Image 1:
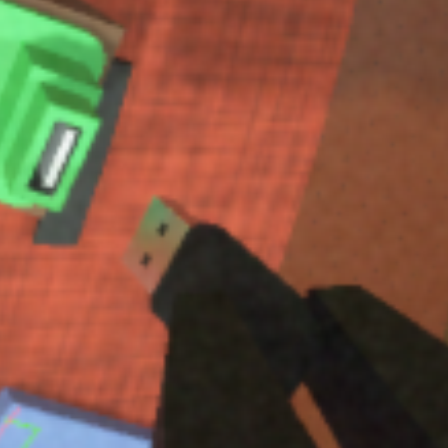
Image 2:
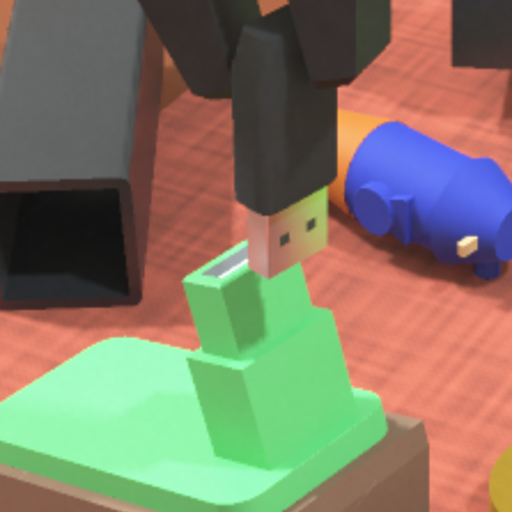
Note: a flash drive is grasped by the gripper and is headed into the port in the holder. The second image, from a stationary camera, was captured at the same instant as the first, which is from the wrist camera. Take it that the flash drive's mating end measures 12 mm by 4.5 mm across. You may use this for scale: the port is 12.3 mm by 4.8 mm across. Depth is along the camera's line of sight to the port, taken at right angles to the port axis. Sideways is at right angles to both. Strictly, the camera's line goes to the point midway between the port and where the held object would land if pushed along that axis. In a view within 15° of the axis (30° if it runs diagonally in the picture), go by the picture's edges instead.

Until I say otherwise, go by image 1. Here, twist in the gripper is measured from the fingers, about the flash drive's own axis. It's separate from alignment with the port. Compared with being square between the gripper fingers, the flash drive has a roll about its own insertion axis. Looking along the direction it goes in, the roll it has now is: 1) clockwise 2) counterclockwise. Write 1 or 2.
1
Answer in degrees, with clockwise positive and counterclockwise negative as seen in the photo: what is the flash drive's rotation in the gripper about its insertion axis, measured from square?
+24°
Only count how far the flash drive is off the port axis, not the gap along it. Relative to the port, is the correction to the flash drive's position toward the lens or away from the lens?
Toward the lens
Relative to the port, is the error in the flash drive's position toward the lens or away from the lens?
Away from the lens
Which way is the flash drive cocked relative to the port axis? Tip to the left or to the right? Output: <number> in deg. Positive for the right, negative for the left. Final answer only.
-13
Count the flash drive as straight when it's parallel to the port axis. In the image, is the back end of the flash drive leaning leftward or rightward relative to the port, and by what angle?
Rightward, 13°
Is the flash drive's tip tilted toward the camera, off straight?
Yes.
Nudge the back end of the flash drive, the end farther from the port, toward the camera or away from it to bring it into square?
Toward the camera
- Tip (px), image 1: [147, 229]
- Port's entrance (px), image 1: [54, 159]
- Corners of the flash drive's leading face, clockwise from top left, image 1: [154, 193], [175, 199], [141, 264], [119, 259]
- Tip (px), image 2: [287, 257]
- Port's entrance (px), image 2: [238, 258]
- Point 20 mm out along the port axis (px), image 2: [204, 138]
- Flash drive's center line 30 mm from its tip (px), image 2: [285, 79]
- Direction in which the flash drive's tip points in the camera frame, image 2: [0.00, 0.78, 0.63]
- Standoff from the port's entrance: 4.7 mm
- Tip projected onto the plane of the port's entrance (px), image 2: [295, 286]
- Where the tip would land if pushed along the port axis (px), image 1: [141, 217]
